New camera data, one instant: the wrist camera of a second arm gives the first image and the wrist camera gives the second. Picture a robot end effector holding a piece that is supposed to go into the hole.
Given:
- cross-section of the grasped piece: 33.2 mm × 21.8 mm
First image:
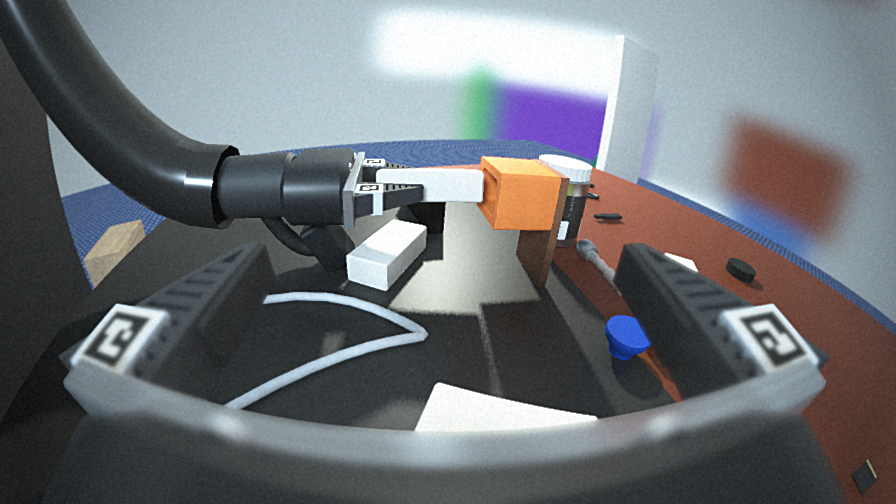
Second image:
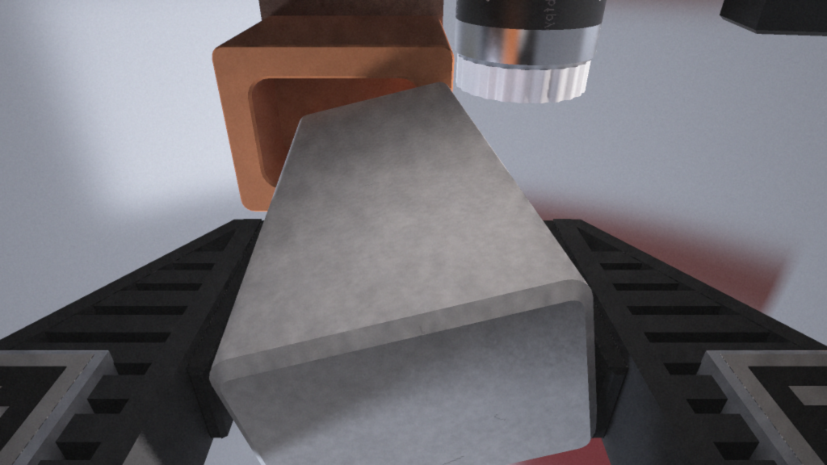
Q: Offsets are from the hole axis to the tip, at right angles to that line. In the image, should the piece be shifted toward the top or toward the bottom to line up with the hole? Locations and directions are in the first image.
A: Toward the bottom
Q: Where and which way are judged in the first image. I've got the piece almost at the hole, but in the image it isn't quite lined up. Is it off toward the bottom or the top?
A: top
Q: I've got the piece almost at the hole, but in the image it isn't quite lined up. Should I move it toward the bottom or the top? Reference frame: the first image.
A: bottom
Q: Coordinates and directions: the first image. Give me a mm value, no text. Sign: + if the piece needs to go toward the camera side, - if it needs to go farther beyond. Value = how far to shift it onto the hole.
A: 9.9
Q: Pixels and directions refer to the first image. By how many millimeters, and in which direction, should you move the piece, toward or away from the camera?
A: 9.9 mm toward the camera
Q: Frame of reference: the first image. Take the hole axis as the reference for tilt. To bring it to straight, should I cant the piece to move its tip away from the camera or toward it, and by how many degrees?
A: Tip away from the camera, 6°
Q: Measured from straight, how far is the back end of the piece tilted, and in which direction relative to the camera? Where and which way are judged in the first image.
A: 6°, away from the camera
